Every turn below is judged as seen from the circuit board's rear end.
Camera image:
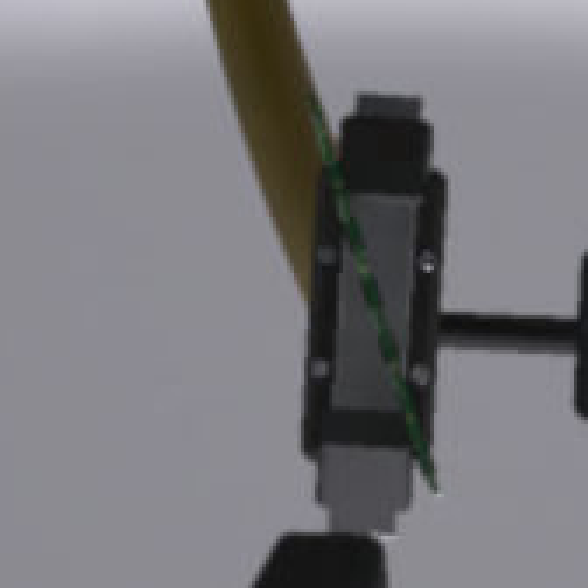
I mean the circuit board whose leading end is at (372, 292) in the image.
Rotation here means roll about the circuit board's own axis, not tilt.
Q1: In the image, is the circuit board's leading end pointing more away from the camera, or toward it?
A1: Toward

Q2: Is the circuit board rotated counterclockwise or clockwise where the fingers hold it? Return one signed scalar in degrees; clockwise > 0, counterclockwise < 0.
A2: 21
